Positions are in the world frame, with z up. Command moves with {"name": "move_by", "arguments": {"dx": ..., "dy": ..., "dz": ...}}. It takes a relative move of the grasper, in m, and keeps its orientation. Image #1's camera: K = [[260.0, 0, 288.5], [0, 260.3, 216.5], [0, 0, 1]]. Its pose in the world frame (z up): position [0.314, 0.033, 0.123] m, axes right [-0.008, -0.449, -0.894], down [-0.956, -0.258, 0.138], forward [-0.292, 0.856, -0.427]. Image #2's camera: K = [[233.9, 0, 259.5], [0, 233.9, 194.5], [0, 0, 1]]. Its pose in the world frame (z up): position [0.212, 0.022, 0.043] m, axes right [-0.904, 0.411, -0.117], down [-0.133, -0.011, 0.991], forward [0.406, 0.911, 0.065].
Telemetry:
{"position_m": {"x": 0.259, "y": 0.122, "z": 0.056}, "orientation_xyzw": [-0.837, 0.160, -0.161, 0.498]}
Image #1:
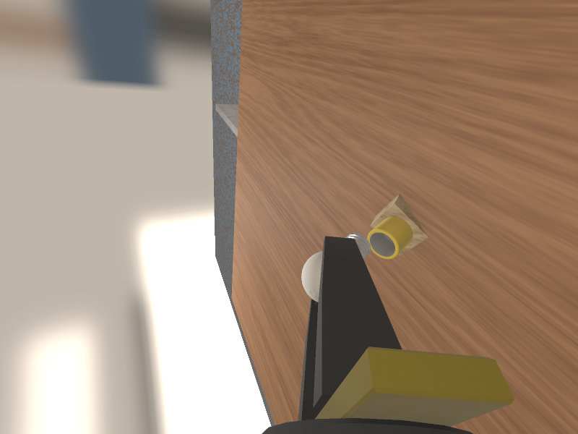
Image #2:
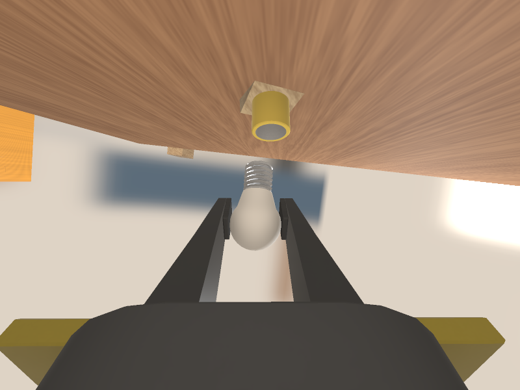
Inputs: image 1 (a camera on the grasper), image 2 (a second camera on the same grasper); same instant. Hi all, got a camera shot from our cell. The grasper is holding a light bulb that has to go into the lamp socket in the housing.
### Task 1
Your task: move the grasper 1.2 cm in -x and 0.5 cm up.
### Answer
{"name": "move_by", "arguments": {"dx": -0.012, "dy": 0.000, "dz": 0.005}}
